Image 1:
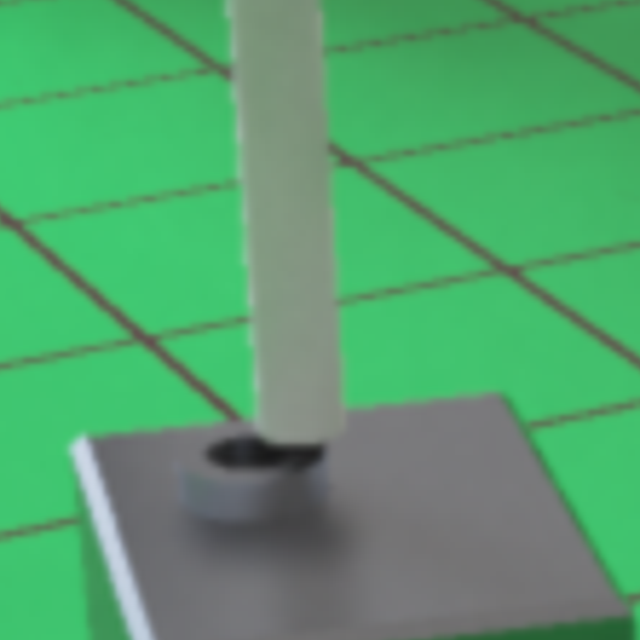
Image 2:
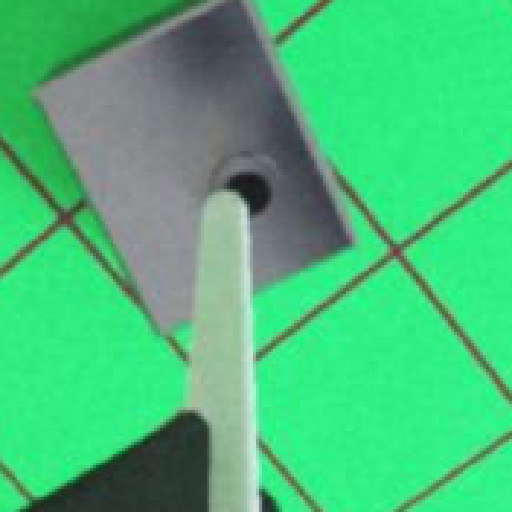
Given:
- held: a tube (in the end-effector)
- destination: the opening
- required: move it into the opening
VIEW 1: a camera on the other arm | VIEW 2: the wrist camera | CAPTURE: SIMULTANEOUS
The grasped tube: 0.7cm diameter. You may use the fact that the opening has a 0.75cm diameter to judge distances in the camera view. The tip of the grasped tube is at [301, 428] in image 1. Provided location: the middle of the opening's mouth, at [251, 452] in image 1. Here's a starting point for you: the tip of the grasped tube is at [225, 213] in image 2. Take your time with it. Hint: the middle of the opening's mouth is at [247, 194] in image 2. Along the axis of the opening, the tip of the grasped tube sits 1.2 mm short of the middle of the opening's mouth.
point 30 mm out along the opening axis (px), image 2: [249, 242]
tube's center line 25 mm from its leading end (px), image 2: [223, 254]
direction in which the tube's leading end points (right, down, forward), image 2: [0.05, -0.40, 0.92]
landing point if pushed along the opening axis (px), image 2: [225, 211]
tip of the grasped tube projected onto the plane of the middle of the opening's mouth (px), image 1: [302, 442]
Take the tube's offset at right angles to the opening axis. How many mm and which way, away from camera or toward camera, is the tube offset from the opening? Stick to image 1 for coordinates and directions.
1.5 mm away from the camera.
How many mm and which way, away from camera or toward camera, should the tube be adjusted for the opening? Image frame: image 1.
1.5 mm toward the camera.
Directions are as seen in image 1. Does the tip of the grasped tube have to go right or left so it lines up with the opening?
left
